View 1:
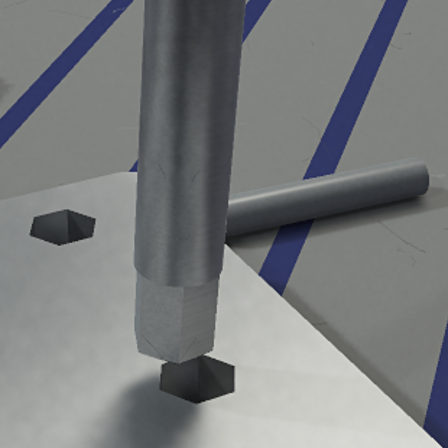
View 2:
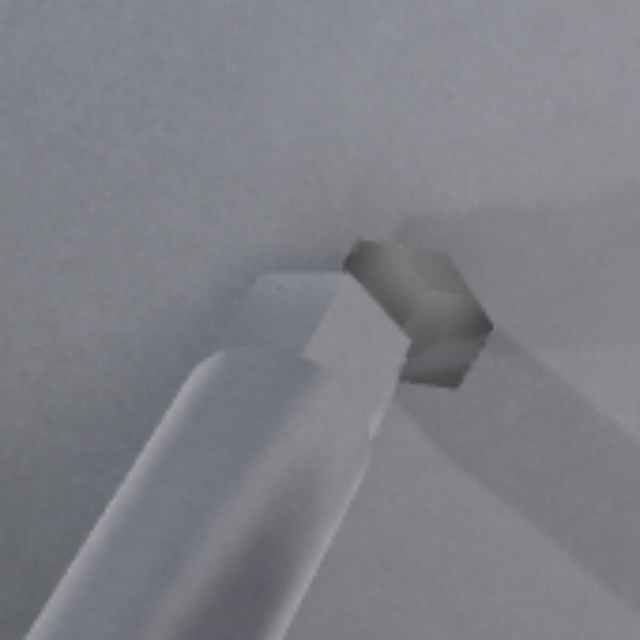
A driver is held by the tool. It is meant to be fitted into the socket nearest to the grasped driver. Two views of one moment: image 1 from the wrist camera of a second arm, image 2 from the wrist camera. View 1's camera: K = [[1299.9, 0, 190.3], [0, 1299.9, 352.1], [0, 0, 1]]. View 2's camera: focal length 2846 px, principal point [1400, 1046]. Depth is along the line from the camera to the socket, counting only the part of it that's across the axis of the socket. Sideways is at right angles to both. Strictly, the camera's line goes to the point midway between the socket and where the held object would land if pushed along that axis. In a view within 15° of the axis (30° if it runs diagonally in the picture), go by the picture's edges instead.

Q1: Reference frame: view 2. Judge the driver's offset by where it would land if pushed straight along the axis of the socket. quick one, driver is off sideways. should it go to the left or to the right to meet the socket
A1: to the right

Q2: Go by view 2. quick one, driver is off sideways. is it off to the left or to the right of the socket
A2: to the left

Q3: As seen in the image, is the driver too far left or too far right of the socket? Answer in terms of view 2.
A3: Too far left

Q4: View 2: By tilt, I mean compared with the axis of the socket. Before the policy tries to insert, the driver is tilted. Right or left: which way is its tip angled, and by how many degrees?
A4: Left, 3 degrees

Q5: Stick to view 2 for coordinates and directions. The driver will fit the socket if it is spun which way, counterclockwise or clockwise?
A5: clockwise

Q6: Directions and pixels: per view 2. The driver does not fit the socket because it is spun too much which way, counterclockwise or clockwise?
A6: counterclockwise

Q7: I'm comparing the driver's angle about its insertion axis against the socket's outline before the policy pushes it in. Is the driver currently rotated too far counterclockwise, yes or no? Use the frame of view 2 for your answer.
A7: Yes.
